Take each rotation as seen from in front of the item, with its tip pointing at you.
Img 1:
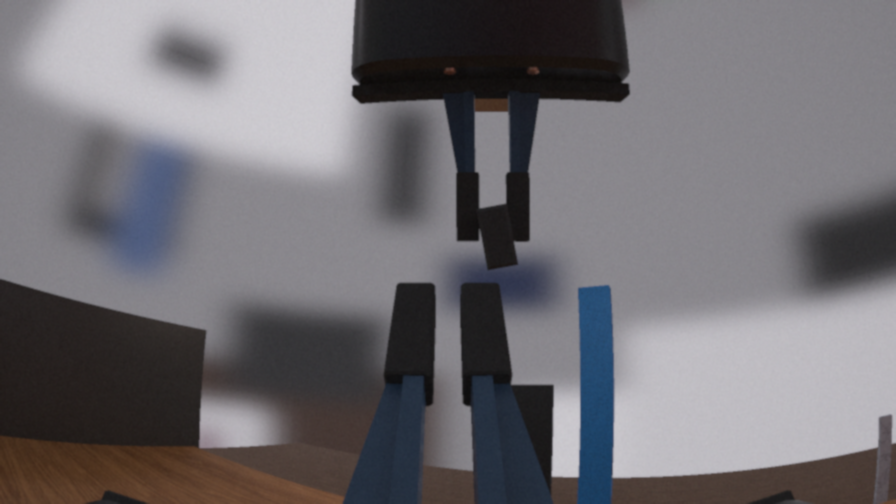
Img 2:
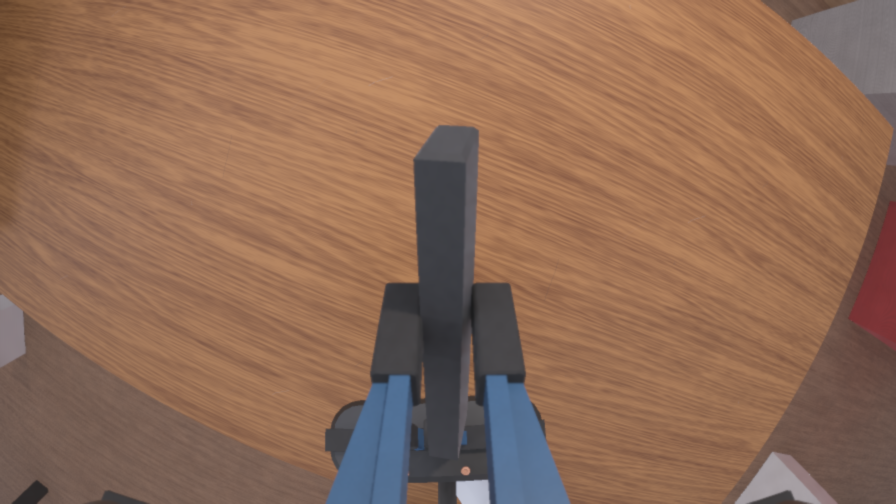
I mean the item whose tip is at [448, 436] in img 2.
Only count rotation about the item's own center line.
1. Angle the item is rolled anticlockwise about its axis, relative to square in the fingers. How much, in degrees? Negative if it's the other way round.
+10.6
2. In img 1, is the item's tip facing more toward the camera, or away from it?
Toward
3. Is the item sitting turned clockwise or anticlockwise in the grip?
Anticlockwise
